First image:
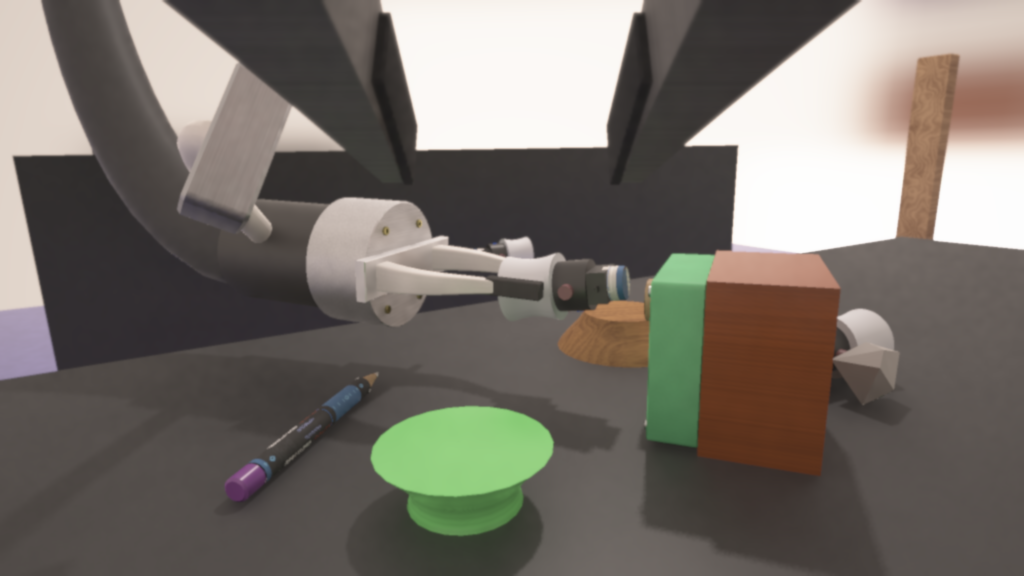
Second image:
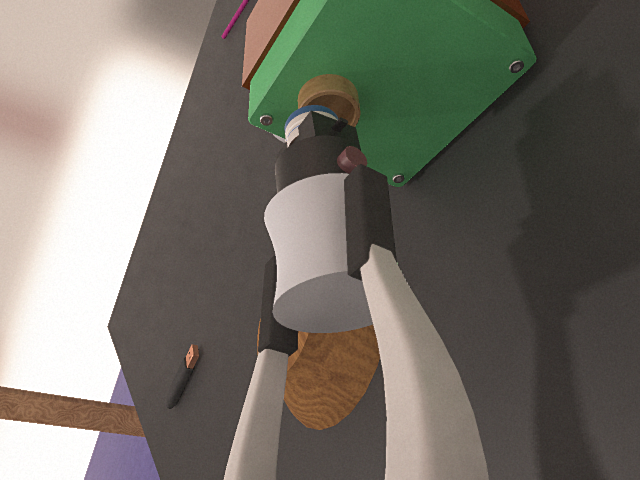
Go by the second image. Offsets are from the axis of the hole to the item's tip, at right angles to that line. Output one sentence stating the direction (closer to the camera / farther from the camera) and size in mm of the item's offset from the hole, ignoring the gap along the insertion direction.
The item is 6 mm closer to the camera.
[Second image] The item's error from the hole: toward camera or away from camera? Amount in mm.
Toward camera, 6 mm.
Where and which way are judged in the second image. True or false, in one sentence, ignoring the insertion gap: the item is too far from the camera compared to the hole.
False, it is not too far from the camera.
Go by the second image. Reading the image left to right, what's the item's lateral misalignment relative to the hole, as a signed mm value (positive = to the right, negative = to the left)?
-6 mm
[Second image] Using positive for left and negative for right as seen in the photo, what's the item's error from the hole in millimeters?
+6 mm
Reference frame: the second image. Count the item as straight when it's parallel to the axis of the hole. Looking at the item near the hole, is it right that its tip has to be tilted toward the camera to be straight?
No
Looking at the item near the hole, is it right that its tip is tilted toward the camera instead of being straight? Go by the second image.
Yes
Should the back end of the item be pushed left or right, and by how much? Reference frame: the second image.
Left, 5°
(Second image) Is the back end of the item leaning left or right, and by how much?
Right, 5°
